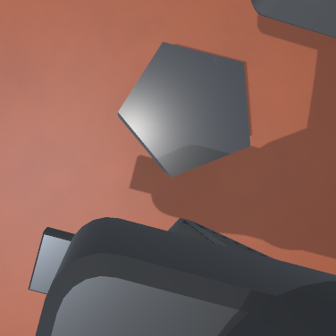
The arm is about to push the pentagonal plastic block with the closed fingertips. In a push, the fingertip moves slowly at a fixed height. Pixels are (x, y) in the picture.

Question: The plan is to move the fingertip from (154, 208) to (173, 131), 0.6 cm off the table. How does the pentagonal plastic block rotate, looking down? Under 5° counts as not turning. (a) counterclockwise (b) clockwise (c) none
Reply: c
